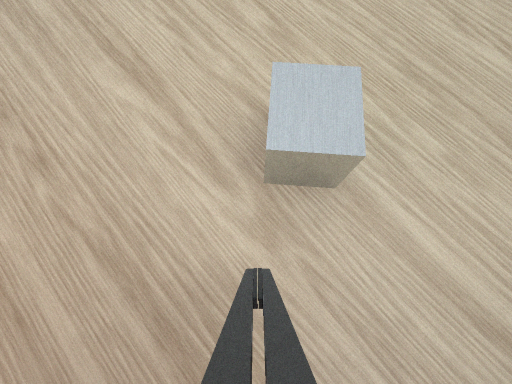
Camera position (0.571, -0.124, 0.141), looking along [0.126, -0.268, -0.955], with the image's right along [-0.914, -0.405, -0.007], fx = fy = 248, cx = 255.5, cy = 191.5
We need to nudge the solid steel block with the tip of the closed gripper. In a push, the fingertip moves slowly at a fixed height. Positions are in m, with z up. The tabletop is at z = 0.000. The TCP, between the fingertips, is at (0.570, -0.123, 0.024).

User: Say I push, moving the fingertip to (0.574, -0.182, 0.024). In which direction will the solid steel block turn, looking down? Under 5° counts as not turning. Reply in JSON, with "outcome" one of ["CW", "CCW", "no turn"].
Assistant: {"outcome": "no turn"}

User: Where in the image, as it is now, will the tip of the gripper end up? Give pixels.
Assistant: (298, 158)

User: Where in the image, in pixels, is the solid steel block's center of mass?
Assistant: (306, 131)
